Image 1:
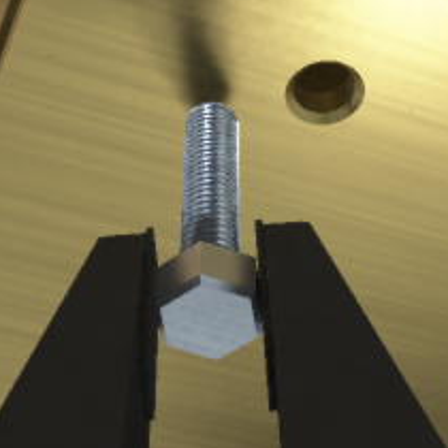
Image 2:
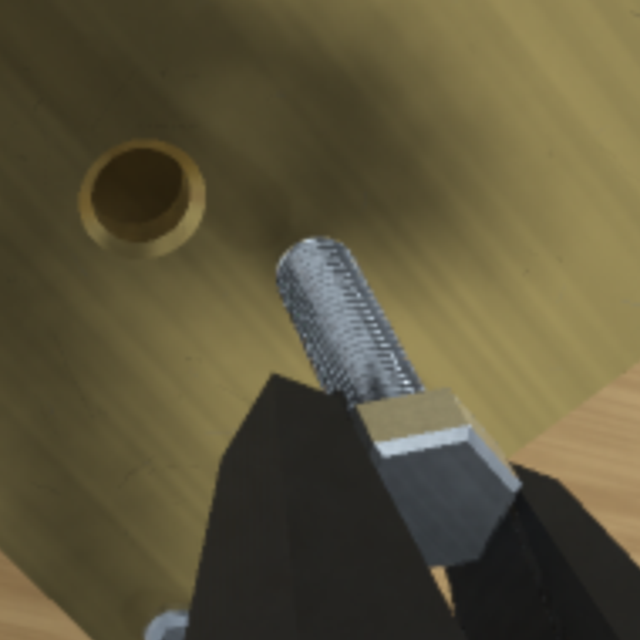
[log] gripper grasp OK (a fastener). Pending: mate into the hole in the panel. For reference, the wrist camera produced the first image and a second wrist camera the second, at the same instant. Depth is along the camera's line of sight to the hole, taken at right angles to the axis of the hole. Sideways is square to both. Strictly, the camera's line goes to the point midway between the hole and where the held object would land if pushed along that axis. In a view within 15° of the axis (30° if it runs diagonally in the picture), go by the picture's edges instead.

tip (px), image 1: [211, 122]
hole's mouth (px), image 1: [325, 93]
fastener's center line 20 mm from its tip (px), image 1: [210, 238]
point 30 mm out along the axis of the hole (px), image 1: [360, 283]
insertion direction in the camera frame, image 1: [-0.05, -0.59, 0.80]
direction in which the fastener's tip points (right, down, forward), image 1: [-0.01, -0.55, 0.84]
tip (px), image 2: [314, 272]
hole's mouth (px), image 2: [142, 200]
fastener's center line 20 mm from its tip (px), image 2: [382, 409]
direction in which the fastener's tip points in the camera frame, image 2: [-0.05, -0.47, 0.88]
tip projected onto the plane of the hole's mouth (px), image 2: [306, 258]
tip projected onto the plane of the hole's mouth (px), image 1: [210, 106]
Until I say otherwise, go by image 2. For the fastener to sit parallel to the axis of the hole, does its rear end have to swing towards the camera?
yes
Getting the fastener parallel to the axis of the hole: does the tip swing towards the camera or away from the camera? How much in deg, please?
4 deg away
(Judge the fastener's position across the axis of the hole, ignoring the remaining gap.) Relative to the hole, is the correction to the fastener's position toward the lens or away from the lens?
Toward the lens
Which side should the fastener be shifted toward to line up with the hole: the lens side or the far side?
the lens side
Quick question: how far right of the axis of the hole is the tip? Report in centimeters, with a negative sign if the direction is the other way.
+0.89
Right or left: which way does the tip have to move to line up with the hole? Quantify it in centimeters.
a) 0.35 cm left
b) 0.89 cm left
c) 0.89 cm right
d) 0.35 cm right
b
